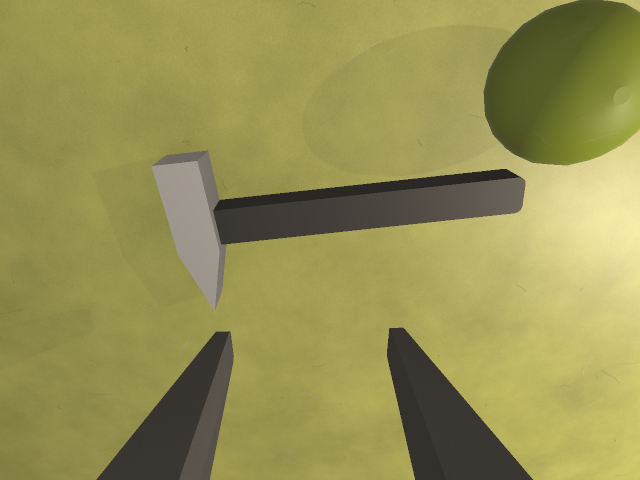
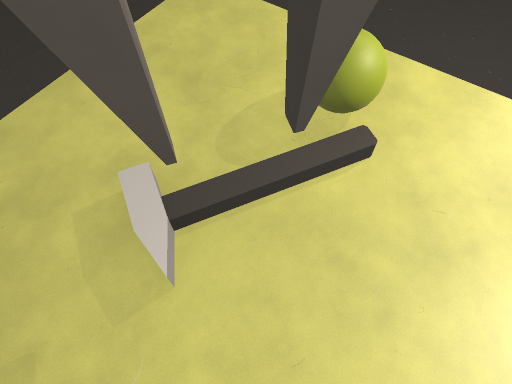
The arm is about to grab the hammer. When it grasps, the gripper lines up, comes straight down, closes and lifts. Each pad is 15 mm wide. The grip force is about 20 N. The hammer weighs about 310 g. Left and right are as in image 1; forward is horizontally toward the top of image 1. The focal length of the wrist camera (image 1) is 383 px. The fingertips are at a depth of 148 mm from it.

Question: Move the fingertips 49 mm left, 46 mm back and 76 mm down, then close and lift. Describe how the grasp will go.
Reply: The fingers miss it, and close on air.

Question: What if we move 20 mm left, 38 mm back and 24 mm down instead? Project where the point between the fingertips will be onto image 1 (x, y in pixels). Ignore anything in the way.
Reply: (270, 371)

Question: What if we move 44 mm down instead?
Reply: (309, 281)

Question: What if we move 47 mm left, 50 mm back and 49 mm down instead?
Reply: (225, 355)

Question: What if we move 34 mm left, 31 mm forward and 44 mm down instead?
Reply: (233, 224)

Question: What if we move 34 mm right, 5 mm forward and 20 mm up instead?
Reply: (412, 368)

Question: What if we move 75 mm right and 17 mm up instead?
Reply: (525, 370)

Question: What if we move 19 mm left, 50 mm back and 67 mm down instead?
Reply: (279, 332)

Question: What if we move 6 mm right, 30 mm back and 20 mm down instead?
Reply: (324, 363)
